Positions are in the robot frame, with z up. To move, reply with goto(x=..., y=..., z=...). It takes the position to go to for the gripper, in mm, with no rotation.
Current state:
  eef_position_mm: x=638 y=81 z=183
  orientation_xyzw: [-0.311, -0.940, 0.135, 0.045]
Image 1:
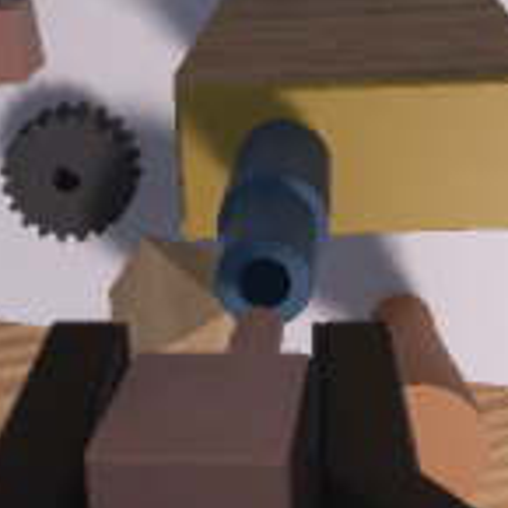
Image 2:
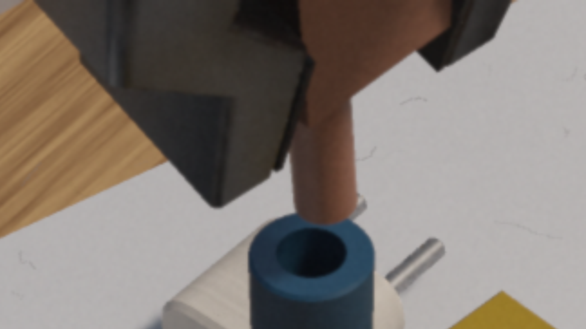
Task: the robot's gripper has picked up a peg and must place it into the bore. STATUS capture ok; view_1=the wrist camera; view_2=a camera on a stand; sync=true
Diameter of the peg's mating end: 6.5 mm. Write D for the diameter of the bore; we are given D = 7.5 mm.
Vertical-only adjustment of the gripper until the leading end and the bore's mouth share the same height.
goto(x=638, y=81, z=175)
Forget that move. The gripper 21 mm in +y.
goto(x=638, y=102, z=183)
